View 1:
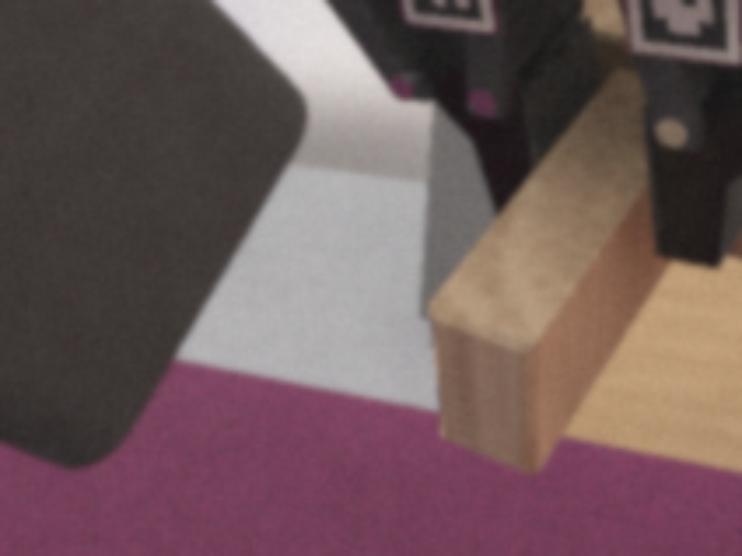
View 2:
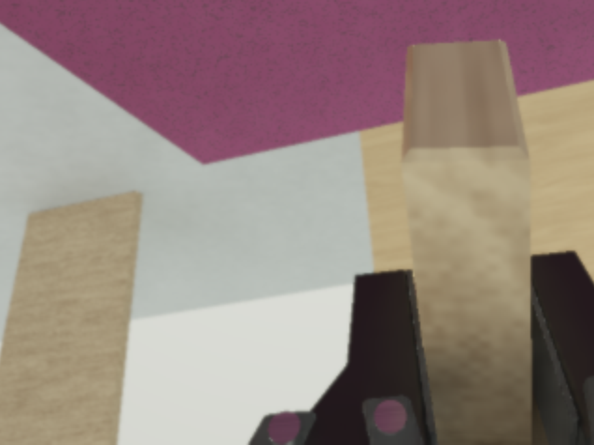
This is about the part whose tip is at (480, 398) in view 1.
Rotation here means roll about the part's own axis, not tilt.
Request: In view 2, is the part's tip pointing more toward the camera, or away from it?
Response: toward

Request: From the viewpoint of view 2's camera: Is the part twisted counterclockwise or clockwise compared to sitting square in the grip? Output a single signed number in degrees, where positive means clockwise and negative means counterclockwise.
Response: +8
